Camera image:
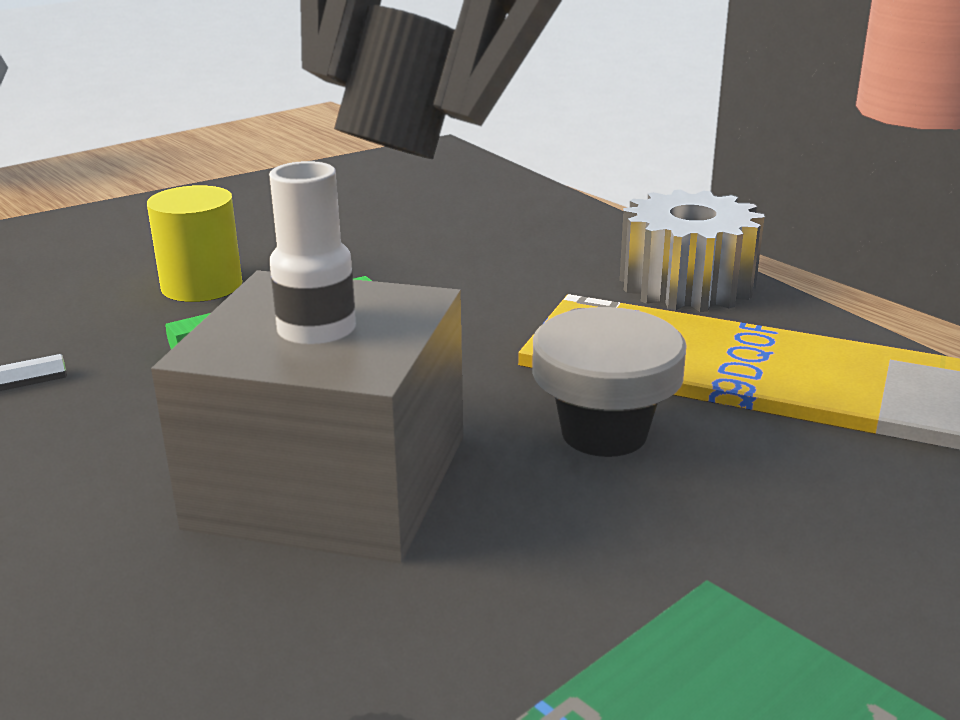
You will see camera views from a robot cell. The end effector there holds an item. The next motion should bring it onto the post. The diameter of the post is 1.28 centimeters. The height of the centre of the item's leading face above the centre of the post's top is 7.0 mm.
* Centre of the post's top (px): (302, 171)
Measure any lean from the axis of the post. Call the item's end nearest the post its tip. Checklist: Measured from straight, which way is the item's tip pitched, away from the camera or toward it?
The tip is pitched 18° toward the camera.
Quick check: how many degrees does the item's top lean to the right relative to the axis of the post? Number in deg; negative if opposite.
20
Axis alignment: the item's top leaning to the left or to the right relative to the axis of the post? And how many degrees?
Right, 20°
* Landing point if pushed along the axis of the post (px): (385, 179)
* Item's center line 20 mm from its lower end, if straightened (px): (378, 35)
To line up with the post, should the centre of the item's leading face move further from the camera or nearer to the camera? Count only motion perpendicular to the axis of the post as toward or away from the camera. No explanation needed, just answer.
Further
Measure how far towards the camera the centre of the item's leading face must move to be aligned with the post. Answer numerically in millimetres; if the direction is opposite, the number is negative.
-7.9
